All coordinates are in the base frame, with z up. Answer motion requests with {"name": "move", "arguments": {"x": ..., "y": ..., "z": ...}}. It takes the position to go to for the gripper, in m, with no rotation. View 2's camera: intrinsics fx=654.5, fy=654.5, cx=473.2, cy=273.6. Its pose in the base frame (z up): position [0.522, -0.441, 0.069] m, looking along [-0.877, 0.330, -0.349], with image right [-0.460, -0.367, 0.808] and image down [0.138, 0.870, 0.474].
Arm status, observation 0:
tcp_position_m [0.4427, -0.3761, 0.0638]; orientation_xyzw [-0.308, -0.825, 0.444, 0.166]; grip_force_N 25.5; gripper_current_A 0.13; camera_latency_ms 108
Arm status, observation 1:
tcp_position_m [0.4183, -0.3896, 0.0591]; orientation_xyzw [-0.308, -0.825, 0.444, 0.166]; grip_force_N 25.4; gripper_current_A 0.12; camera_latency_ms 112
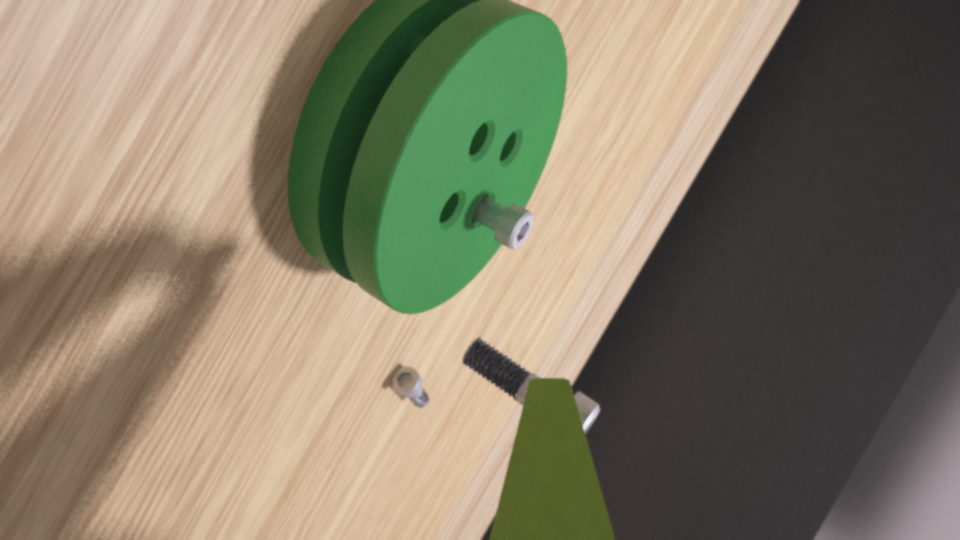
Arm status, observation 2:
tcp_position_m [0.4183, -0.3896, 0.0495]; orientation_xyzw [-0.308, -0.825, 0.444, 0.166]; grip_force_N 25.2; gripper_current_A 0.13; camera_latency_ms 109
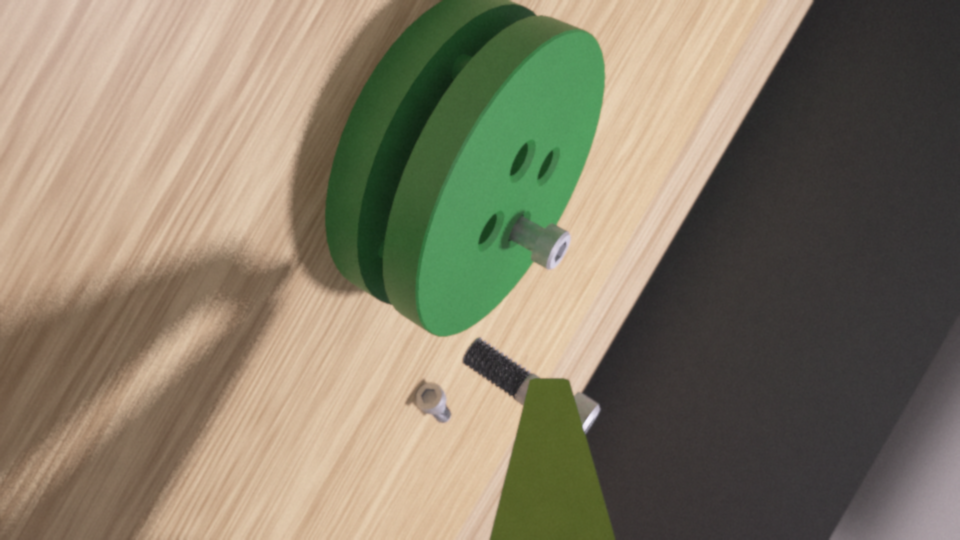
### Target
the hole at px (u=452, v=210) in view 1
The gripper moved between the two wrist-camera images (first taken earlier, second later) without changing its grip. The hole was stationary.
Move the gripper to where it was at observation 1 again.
{"name": "move", "arguments": {"x": 0.4183, "y": -0.3896, "z": 0.0591}}

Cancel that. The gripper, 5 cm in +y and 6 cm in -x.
{"name": "move", "arguments": {"x": 0.3583, "y": -0.3396, "z": 0.0495}}
